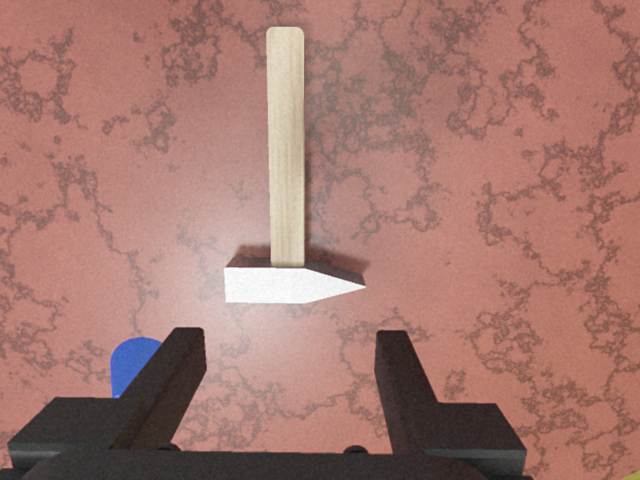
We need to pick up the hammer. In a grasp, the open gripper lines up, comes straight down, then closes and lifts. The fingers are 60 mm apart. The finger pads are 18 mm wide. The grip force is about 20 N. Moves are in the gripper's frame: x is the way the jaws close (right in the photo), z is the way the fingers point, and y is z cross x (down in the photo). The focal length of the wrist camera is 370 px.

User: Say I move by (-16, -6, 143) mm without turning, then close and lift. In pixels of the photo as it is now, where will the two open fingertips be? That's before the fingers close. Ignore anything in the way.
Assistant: (243, 235) and (325, 236)

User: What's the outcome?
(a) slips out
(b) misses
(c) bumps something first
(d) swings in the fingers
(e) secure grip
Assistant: b
